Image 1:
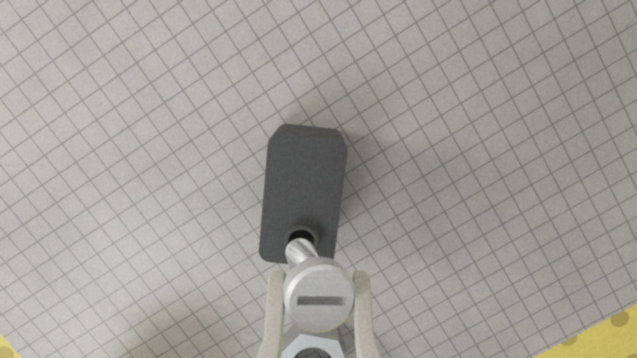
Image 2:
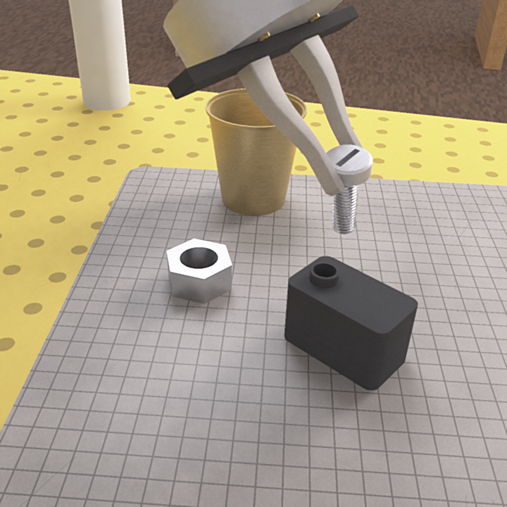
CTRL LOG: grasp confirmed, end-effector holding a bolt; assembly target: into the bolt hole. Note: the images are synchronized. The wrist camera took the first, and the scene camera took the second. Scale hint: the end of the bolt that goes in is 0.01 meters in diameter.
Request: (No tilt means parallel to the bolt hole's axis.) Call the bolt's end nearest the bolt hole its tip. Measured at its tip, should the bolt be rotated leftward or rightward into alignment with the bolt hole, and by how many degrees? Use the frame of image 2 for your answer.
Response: Leftward, 3°
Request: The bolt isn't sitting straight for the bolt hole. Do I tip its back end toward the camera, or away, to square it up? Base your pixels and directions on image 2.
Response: Away
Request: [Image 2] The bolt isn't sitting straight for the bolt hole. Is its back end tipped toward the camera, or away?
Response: Toward
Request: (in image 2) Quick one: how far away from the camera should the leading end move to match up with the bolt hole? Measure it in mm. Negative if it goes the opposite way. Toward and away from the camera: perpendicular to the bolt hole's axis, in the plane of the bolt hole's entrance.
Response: 4
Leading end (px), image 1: (299, 251)
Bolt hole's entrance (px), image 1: (301, 242)
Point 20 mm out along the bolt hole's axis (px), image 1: (299, 262)
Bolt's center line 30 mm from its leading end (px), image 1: (316, 289)
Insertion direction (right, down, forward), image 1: [0.00, -0.23, 0.97]
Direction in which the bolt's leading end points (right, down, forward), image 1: [-0.20, -0.19, 0.96]
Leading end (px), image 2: (343, 227)
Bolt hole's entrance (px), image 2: (324, 270)
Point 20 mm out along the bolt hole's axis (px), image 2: (328, 233)
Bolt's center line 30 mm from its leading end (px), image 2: (347, 171)
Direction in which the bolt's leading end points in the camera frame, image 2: [0.06, 0.70, 0.71]
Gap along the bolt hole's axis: 27 mm
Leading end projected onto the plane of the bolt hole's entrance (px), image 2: (337, 276)
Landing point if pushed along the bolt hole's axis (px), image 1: (302, 225)
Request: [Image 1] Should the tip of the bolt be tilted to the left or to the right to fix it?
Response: The tip should be tilted to the right.
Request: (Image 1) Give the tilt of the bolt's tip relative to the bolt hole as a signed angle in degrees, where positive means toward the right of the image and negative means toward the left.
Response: -11°
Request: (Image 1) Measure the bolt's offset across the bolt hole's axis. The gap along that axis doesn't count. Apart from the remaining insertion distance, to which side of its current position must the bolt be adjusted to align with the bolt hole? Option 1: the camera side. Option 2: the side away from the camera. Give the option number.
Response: 2
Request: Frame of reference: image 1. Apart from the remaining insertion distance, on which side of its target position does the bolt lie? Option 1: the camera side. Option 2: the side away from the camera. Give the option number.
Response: 1
